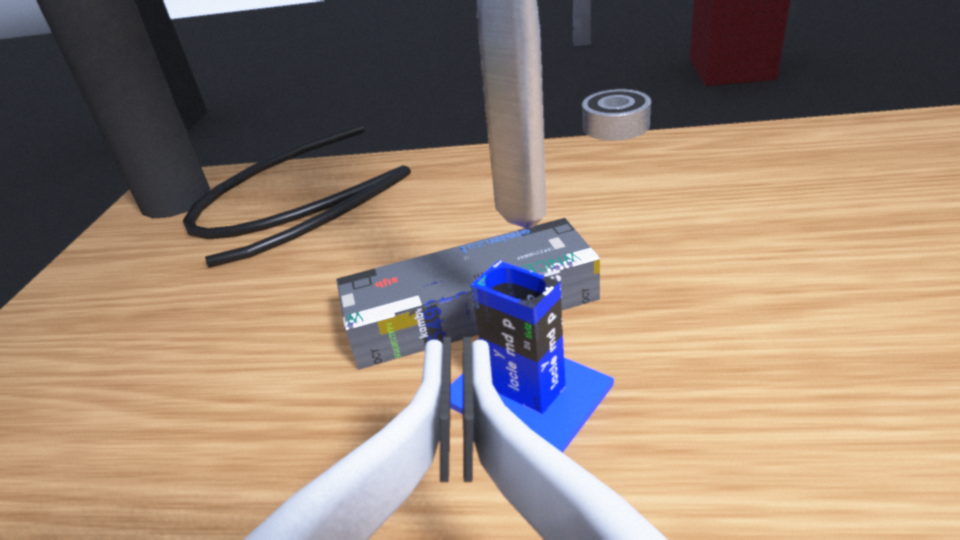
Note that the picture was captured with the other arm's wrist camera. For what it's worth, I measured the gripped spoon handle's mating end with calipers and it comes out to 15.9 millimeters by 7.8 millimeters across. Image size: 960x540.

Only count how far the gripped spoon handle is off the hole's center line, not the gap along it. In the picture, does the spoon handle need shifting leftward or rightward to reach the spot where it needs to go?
It needs shifting leftward.
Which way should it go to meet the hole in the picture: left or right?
Left
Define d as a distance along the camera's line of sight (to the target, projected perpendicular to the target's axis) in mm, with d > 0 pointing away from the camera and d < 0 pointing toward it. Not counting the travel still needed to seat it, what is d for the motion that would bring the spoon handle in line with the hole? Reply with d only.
-5
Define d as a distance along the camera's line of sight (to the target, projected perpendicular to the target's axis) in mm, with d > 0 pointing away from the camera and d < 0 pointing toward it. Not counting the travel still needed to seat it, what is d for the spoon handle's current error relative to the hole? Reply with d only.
5
